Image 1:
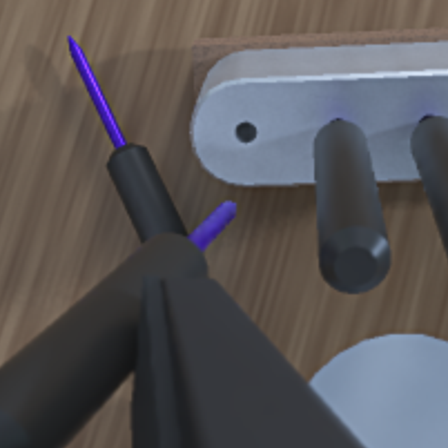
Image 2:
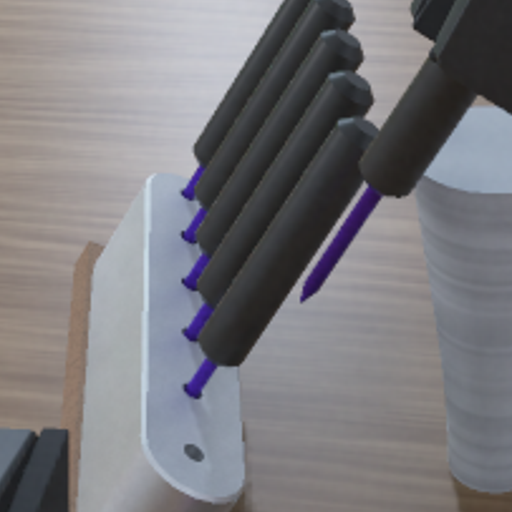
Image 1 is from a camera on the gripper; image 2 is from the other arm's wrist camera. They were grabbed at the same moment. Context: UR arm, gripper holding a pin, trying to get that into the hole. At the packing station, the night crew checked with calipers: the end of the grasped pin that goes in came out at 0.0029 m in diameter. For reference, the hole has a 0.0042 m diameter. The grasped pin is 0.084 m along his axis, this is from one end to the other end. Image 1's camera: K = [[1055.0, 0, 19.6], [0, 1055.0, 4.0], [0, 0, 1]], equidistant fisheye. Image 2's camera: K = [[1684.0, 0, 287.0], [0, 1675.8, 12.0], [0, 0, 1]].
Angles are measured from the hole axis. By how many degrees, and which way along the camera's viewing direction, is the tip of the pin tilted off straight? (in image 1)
2.6° away from the camera

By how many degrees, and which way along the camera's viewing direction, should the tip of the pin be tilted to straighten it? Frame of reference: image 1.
2.6° toward the camera

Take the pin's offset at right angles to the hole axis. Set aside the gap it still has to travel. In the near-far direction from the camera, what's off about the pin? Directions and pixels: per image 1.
It's too far from the camera.

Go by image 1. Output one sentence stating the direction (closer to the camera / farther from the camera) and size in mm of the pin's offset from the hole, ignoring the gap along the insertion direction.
The pin is 1 mm farther from the camera.

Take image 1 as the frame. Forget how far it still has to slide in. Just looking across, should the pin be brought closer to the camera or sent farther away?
closer

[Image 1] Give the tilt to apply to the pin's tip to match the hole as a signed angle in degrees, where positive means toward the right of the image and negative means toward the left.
-11.6°
